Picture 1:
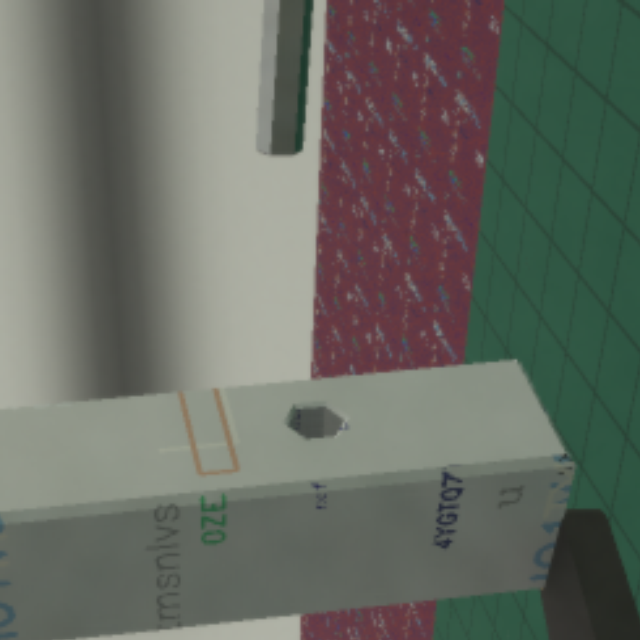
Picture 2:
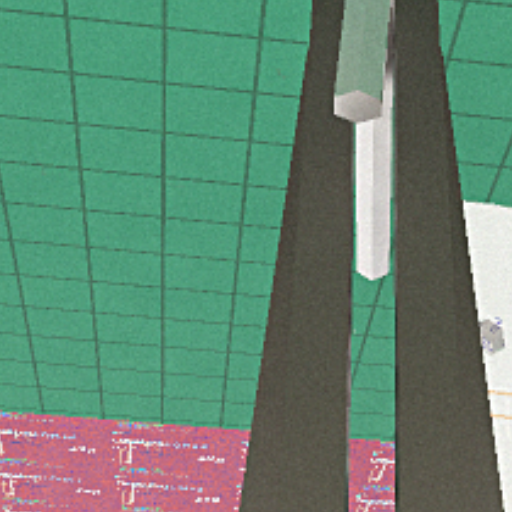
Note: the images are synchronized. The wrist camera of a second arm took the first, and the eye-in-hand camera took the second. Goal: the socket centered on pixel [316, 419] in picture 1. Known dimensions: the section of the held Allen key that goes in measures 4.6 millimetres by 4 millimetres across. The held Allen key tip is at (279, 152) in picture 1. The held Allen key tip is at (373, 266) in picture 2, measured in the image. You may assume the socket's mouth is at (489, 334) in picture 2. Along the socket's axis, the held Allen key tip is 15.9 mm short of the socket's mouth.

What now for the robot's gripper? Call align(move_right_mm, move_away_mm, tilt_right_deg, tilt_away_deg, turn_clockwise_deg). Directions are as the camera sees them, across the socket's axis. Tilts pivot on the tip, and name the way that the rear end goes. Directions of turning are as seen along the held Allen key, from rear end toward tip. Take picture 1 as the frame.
align(4.9, -20.6, -1, -15, -4)
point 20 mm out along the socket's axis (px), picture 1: (330, 226)
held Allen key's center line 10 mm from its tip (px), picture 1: (286, 40)
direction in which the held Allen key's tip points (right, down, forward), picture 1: [-0.03, 0.87, 0.50]
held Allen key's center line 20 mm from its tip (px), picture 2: (373, 175)
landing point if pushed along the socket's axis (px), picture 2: (343, 317)
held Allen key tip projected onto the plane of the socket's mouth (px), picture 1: (273, 296)
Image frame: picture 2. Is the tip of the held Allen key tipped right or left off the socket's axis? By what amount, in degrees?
15° right
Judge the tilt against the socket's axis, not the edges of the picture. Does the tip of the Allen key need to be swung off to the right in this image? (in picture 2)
No.
